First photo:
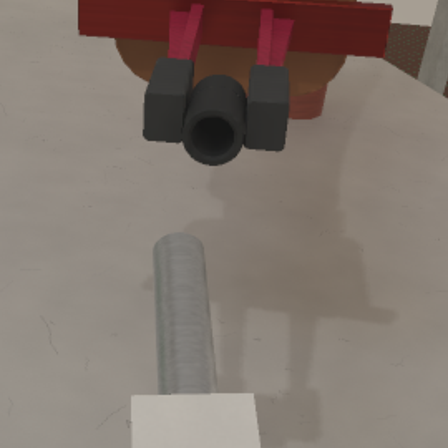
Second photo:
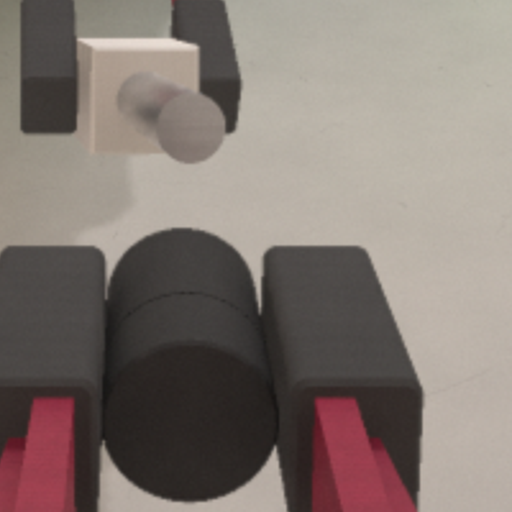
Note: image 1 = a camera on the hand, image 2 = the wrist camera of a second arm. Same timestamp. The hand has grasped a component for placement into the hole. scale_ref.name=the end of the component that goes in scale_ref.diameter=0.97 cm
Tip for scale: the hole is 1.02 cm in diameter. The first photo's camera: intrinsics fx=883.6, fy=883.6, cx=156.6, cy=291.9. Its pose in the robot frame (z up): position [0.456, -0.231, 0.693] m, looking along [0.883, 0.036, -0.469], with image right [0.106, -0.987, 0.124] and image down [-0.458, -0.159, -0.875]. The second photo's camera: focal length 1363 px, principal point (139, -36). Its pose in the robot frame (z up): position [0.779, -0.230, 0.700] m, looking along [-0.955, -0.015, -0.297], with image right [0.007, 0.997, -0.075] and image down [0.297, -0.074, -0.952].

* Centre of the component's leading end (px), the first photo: (178, 251)
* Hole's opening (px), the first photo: (212, 138)
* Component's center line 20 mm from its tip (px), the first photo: (183, 330)
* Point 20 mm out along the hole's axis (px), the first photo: (206, 174)
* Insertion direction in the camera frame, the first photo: [0.12, -0.54, 0.83]
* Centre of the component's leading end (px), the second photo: (191, 128)
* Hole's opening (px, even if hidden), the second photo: (181, 295)
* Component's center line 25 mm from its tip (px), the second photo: (160, 109)
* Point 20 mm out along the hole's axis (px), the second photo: (176, 218)
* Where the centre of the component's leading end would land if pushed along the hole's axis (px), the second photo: (210, 299)
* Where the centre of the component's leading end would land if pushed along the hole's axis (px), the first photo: (200, 138)

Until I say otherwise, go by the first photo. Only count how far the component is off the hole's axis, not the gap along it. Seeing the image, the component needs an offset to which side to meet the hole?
The right

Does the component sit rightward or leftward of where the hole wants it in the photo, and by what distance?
Leftward, 3 mm

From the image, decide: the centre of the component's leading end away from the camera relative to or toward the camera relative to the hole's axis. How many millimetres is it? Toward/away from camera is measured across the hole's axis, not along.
Away, 1 mm

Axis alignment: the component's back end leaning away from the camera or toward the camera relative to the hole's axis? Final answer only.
Away

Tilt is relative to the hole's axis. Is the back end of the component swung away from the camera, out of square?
Yes
